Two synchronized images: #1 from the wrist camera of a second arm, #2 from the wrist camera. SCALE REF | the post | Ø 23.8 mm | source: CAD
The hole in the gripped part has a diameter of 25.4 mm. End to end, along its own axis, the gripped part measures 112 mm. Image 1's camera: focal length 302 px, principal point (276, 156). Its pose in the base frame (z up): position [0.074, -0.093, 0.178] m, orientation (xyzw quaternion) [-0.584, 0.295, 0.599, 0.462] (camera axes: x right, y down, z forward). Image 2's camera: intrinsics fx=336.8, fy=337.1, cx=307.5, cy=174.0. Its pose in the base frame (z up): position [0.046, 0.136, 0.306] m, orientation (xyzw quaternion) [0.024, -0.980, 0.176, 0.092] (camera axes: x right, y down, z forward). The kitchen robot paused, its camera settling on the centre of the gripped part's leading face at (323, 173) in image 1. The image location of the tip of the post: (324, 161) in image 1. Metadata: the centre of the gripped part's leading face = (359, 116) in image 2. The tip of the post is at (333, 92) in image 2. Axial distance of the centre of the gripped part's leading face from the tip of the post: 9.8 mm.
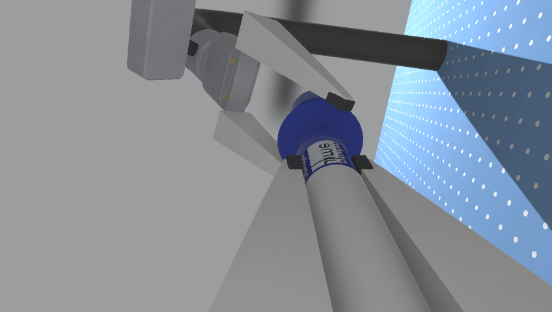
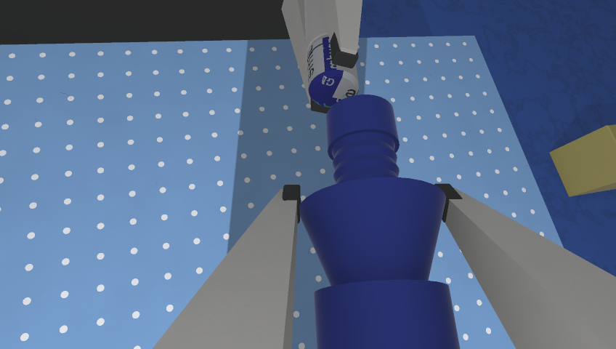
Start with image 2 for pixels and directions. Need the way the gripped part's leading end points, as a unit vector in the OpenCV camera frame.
[-0.02, -0.89, 0.46]
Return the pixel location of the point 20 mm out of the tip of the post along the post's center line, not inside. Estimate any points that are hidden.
(337, 125)
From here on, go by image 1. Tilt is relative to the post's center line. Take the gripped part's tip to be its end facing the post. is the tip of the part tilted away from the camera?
no
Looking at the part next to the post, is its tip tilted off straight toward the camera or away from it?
Its tip is tilted off toward the camera.
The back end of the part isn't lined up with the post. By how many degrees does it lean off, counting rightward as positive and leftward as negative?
+4°
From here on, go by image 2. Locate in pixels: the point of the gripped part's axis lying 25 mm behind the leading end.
(364, 163)
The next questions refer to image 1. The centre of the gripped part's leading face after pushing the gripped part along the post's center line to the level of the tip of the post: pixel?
(326, 183)
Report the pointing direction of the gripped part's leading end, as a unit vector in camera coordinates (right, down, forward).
[-0.08, 0.41, -0.91]
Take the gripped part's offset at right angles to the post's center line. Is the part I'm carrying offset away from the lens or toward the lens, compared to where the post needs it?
It's offset away from the lens.
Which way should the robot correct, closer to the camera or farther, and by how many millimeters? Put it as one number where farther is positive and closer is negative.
-13 mm
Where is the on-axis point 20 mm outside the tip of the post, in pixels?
(319, 144)
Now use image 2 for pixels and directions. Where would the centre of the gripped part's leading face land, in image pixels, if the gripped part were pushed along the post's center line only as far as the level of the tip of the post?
(357, 101)
